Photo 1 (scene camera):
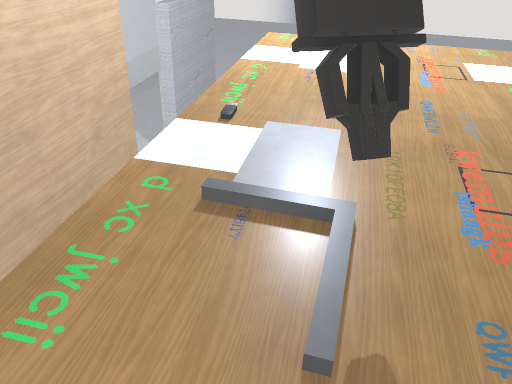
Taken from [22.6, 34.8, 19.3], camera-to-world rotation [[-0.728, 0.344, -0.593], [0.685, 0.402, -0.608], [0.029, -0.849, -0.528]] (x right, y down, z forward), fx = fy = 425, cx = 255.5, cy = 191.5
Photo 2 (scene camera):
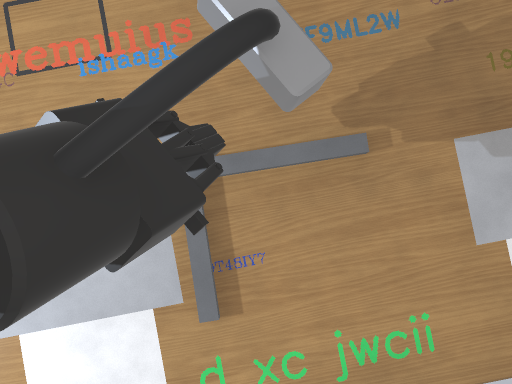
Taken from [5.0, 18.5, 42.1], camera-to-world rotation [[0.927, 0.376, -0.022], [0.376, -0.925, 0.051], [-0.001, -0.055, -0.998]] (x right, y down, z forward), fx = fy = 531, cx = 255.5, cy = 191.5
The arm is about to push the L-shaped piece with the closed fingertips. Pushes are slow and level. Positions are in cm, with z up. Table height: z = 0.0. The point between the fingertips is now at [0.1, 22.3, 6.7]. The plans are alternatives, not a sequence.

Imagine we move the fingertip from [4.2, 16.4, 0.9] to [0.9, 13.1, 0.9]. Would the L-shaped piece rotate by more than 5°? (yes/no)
yes

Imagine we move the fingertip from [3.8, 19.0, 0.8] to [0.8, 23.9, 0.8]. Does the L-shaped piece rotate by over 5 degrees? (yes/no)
no

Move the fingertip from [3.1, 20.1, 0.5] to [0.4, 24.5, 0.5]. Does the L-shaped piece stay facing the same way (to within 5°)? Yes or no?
Yes

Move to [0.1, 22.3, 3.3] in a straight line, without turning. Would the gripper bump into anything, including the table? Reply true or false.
false

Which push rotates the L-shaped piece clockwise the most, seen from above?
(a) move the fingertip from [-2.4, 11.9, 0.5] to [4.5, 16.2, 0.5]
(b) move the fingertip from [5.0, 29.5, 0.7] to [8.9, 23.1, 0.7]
(b)

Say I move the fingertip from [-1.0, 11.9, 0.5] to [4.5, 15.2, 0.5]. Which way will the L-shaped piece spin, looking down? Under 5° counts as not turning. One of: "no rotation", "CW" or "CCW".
CCW

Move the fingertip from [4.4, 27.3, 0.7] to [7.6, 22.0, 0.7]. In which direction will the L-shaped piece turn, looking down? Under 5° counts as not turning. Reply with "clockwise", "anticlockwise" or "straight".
clockwise

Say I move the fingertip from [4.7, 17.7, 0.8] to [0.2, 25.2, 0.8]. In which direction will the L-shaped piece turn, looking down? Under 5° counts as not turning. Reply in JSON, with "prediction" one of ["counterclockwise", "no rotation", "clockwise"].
{"prediction": "no rotation"}

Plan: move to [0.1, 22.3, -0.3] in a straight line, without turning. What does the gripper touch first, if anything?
The L-shaped piece
